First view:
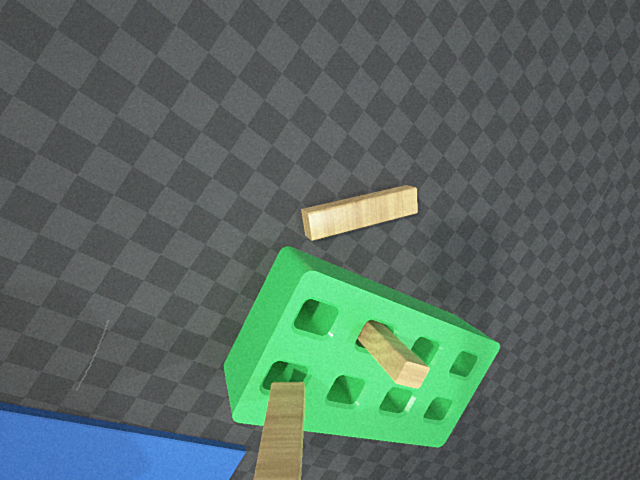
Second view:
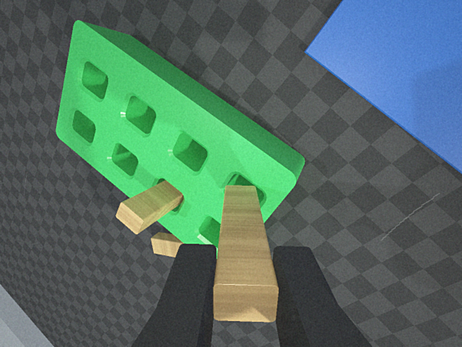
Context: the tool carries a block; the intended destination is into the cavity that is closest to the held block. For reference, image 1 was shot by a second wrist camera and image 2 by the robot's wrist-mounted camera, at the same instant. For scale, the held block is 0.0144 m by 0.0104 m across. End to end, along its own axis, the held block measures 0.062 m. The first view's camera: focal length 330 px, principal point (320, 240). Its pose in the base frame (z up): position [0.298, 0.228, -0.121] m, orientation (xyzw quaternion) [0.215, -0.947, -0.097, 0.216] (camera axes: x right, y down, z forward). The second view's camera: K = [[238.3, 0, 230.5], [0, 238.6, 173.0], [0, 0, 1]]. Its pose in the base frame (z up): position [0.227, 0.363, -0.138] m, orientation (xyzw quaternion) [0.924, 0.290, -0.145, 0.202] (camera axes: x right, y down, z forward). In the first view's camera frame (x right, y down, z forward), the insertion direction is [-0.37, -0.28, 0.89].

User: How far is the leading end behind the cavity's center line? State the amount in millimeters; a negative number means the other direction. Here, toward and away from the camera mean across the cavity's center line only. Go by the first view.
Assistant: 1.5

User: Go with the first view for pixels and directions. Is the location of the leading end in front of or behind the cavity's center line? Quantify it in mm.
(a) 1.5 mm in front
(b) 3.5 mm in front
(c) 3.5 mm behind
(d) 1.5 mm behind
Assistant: d

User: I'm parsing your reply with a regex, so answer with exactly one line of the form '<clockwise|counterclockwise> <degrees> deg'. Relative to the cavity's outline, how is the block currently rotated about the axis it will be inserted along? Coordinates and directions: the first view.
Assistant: counterclockwise 30 deg

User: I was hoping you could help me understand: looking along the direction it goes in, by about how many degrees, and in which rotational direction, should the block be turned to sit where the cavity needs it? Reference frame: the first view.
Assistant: 30° clockwise

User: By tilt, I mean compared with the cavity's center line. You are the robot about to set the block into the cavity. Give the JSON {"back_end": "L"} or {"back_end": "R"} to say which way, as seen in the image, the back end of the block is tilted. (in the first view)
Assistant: {"back_end": "L"}

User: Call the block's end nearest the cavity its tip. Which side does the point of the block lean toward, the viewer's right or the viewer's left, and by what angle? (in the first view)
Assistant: The viewer's right, 21°

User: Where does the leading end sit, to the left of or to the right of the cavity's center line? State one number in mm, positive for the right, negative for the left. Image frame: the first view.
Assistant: -1.4
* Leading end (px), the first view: (288, 391)
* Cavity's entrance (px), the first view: (286, 380)
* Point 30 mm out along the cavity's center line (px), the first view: (309, 433)
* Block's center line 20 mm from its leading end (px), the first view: (283, 432)
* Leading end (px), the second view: (240, 195)
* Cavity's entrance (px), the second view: (242, 194)
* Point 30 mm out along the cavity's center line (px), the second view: (215, 223)
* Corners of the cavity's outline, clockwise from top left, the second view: (234, 172), (265, 195), (249, 216), (220, 194)
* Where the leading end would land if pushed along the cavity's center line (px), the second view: (243, 191)
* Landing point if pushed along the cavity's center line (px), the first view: (285, 383)
